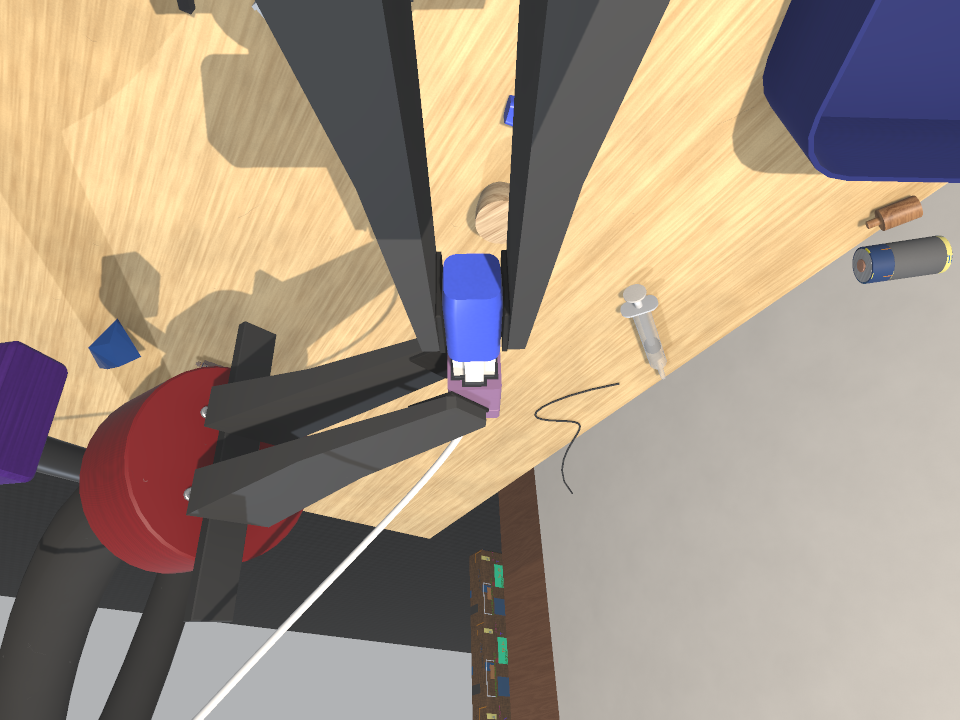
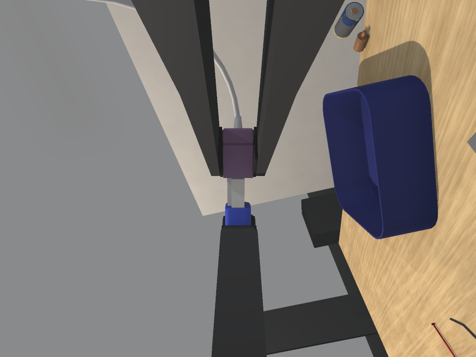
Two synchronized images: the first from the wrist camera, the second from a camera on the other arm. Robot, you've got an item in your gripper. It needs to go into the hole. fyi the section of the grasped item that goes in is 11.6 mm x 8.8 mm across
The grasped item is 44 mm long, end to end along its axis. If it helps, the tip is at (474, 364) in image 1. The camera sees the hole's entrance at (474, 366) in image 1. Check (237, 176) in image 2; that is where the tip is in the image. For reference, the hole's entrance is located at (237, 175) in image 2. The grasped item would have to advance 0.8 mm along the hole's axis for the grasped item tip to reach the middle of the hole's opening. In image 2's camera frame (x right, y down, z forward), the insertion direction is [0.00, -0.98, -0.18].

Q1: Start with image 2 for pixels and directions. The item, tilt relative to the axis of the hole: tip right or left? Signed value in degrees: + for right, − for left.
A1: 0

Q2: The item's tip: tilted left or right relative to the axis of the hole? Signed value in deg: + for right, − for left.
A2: 0
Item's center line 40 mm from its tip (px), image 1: (472, 287)
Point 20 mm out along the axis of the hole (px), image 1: (473, 332)
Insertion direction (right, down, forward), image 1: [0.00, 0.45, 0.89]
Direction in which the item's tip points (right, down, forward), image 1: [0.00, 0.45, 0.89]
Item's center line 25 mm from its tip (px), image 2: (237, 223)
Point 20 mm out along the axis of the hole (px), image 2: (237, 212)
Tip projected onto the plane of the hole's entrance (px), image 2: (237, 175)
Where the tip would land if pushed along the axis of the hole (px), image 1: (474, 366)
